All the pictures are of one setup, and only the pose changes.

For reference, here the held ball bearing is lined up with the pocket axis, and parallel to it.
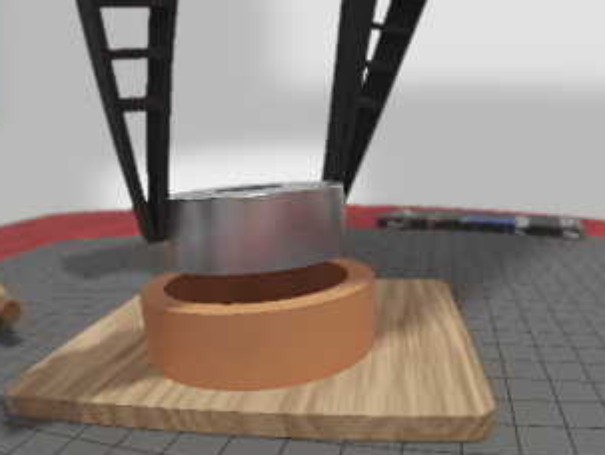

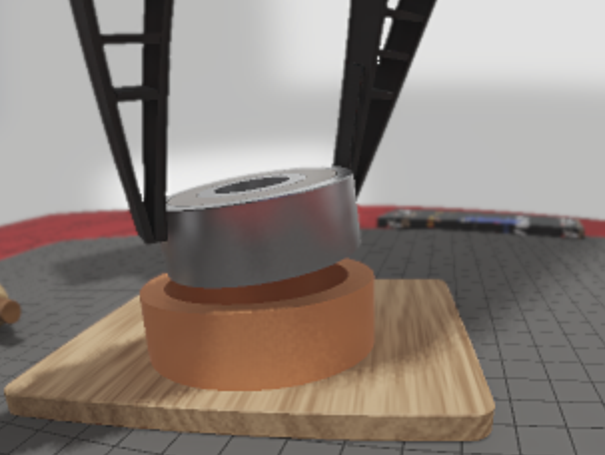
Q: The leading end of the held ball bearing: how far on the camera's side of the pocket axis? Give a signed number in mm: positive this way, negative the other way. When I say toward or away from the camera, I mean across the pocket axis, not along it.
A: +6.9

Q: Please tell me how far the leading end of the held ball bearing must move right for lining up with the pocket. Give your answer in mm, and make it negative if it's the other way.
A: -2.2

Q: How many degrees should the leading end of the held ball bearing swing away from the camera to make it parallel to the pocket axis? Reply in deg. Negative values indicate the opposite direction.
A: -4.7

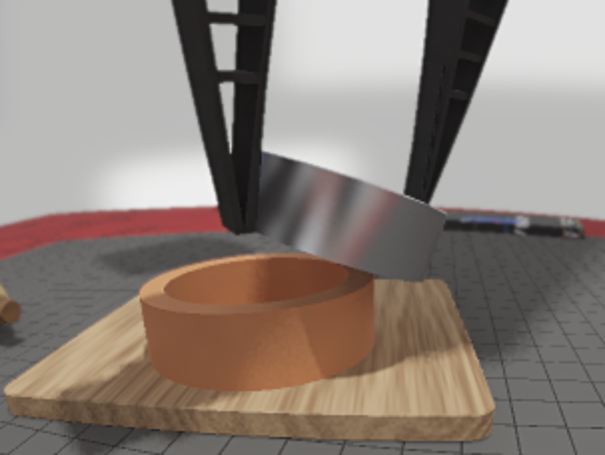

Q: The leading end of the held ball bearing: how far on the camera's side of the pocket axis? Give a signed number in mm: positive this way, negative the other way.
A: +9.2

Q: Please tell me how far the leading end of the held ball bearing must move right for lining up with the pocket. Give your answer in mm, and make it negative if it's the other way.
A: -17.7

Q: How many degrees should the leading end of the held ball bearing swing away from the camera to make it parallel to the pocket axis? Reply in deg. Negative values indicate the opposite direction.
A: +2.3

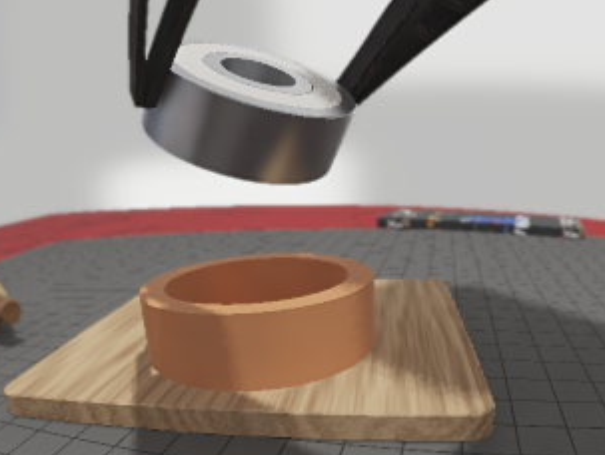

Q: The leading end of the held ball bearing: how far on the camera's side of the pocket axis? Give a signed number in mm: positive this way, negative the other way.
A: +3.5

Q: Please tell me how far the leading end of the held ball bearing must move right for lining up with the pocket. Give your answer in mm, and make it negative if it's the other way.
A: +1.3

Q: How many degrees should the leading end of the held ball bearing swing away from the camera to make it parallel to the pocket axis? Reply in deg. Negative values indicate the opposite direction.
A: -26.8
